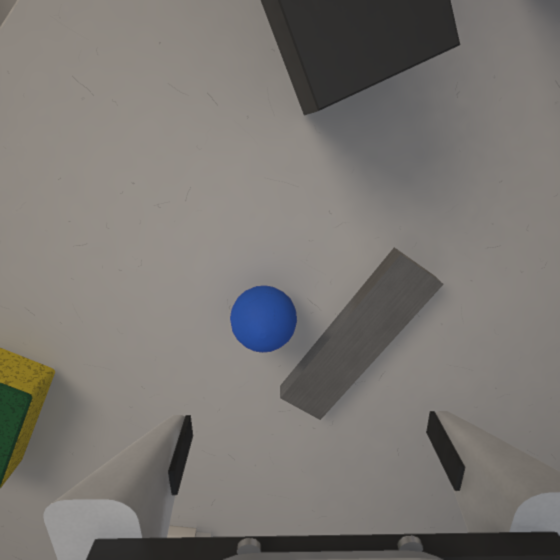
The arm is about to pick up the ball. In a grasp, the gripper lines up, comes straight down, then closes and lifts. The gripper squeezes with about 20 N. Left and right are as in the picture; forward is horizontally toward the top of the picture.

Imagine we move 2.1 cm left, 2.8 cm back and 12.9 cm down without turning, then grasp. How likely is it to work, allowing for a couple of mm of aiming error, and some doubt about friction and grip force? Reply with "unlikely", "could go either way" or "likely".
could go either way

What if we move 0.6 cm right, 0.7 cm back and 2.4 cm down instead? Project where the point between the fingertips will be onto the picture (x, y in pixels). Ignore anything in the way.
(318, 393)

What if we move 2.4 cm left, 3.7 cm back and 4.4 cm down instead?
(250, 418)

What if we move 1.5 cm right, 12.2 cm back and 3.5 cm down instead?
(324, 551)

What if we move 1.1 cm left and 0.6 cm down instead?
(276, 411)
